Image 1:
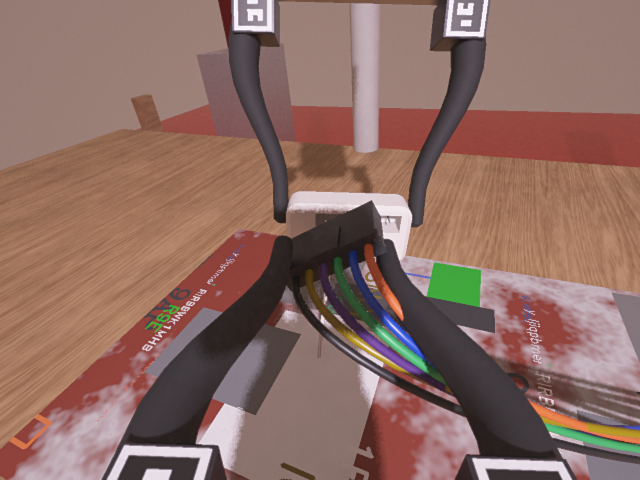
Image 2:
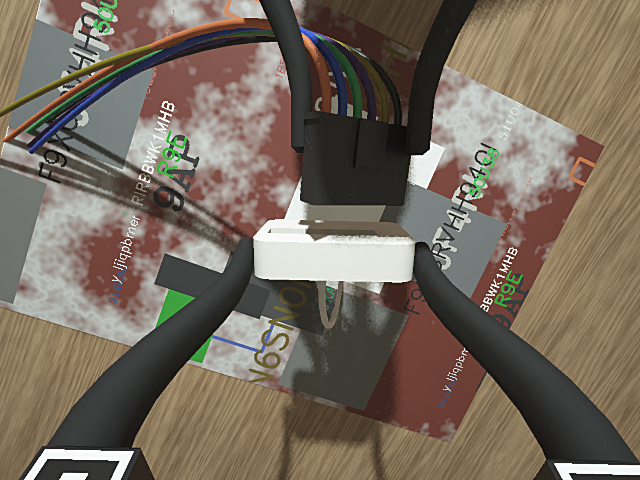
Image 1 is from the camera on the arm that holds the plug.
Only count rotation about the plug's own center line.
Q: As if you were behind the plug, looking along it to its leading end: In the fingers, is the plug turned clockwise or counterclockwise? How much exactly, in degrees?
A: Counterclockwise, 32°
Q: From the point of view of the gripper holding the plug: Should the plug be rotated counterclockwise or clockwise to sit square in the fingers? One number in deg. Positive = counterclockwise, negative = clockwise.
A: -32
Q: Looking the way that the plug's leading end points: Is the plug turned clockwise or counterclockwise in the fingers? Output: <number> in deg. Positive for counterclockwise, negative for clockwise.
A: 32
